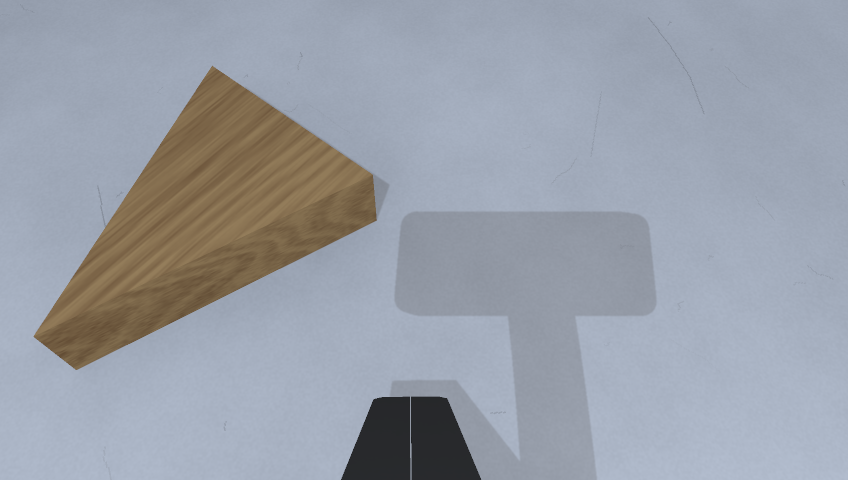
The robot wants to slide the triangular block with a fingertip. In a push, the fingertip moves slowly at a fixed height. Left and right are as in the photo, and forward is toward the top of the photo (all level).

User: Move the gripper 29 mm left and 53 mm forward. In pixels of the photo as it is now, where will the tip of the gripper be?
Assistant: (286, 180)

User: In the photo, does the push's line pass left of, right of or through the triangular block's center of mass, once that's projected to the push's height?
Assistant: Right of it

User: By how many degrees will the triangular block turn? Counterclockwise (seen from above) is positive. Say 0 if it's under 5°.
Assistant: 20
